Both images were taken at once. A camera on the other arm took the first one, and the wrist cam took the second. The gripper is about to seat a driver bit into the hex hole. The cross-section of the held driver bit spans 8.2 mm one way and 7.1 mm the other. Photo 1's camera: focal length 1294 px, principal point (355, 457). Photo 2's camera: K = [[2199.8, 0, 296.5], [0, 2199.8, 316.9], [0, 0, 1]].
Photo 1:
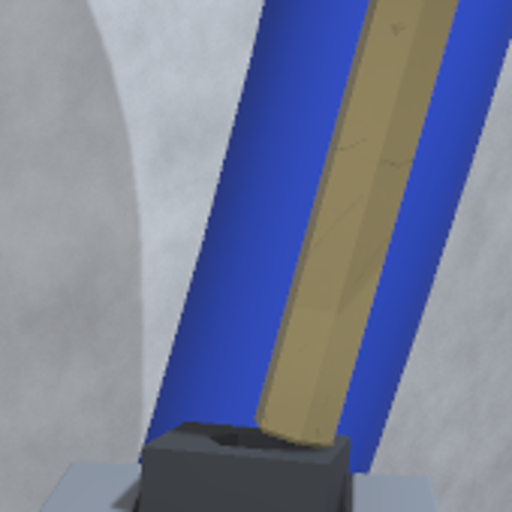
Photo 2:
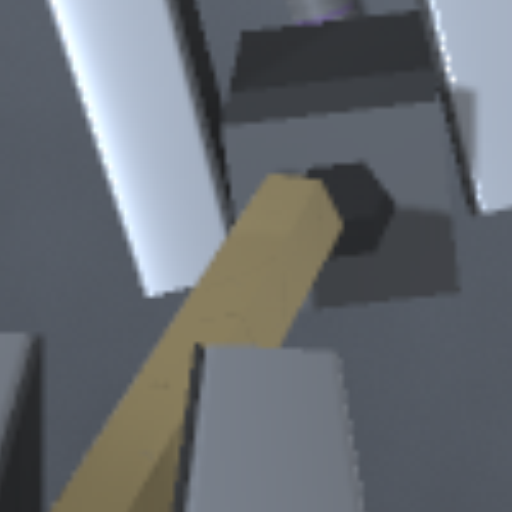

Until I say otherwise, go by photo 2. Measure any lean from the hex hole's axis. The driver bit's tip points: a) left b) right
b
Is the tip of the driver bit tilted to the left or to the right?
The tip is tilted to the right.
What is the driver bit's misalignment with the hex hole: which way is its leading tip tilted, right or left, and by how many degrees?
Right, 11 degrees
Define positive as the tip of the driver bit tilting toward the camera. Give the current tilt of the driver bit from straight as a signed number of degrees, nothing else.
5
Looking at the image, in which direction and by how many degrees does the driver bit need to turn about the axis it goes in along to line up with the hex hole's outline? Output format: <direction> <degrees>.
counterclockwise 11
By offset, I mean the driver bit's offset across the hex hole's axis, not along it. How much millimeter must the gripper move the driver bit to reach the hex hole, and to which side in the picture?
3.8 mm to the right
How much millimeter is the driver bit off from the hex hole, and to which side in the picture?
3.8 mm to the left
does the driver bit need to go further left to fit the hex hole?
no
